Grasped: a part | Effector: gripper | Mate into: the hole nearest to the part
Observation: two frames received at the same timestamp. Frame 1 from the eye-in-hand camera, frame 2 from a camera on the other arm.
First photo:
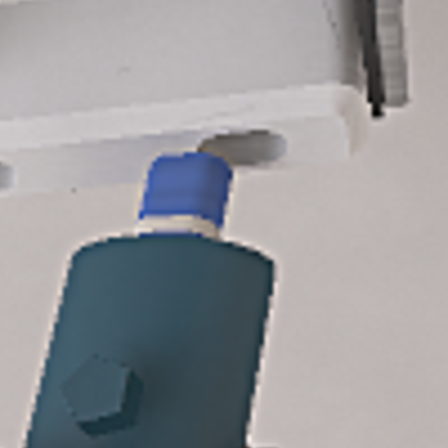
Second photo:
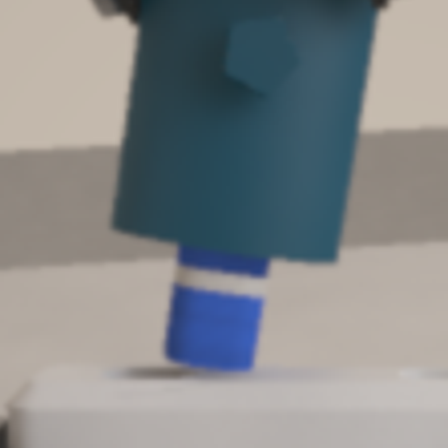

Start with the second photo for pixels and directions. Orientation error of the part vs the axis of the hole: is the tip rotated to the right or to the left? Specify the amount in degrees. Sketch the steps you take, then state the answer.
Tip at [207, 363]
30 mm back along its center line: [249, 88]
If it were straight, that would be at [202, 84]
The difference has a component of 46.4 px to the right
At about 9.48 px/mm, that's 46.4 / 9.48 = 4.9 mm
Its back end leans asin(4.9 / 30) = 9° that way, so its tip points to the left
Answer: 9° left

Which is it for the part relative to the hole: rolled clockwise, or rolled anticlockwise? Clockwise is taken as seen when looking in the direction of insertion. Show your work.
Across its tip, its midline runs from [164, 357] to [250, 368]
Matched to the hole, that would run from [165, 356] to [250, 370]
So it's rolled about 9° anticlockwise
Answer: anticlockwise

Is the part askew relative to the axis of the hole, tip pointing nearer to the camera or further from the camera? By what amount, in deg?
2° further
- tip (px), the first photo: [191, 168]
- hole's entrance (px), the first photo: [242, 149]
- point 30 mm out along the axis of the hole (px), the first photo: [242, 387]
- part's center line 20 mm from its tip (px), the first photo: [159, 321]
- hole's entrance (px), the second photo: [149, 373]
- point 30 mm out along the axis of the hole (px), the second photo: [141, 92]
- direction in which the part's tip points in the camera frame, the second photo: [-0.17, 0.97, 0.15]
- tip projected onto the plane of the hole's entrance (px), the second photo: [208, 371]
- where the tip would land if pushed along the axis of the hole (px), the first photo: [192, 161]

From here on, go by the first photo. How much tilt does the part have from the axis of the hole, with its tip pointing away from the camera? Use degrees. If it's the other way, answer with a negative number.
-2

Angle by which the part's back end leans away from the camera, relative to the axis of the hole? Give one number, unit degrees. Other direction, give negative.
2

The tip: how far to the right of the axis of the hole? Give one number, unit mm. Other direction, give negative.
-5.9
